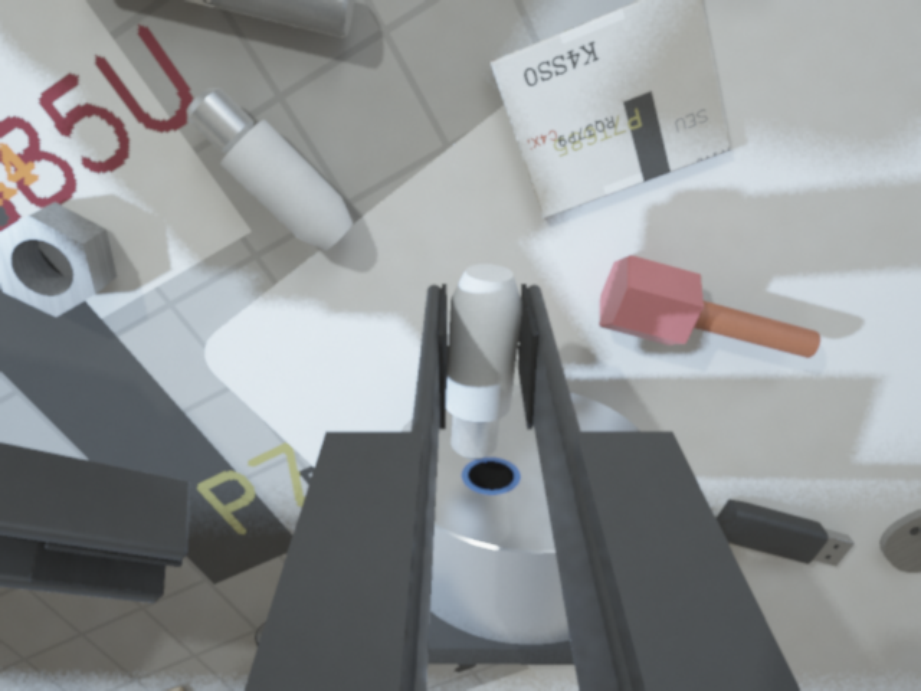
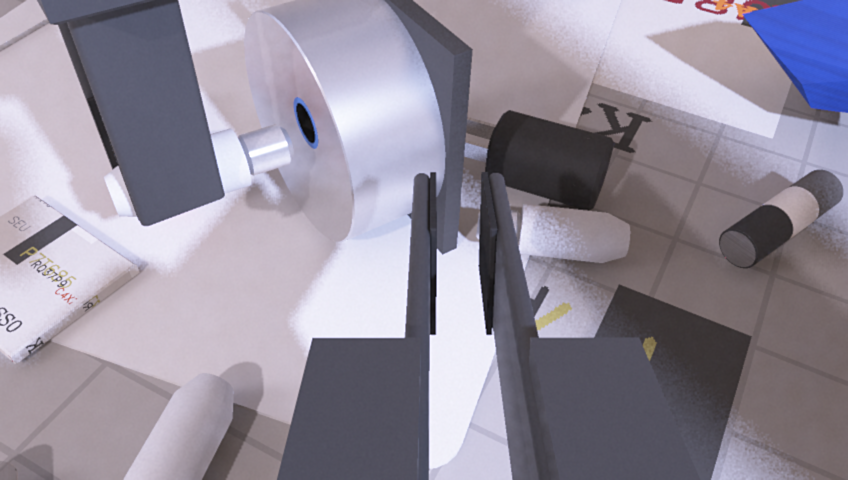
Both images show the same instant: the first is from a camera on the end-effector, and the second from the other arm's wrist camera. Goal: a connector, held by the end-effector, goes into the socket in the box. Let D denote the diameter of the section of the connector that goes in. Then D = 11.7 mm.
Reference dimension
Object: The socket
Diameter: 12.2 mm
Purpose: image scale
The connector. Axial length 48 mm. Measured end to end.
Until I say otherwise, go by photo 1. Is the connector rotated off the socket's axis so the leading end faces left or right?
Left

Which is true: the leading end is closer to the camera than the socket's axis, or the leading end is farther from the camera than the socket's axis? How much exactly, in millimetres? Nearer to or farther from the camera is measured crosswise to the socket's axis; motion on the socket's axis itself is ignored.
0 mm
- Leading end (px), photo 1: [473, 449]
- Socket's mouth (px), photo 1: [491, 475]
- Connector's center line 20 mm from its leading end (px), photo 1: [479, 382]
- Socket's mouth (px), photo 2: [305, 123]
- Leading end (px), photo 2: [288, 142]
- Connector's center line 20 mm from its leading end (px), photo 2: [218, 163]
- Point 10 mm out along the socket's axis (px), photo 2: [273, 134]
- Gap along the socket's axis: 8 mm
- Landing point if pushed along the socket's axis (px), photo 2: [313, 133]
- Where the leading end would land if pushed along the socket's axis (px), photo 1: [473, 473]

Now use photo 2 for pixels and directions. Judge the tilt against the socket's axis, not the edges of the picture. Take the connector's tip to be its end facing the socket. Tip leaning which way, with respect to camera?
Toward the camera.

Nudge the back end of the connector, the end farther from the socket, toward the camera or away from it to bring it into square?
Toward the camera
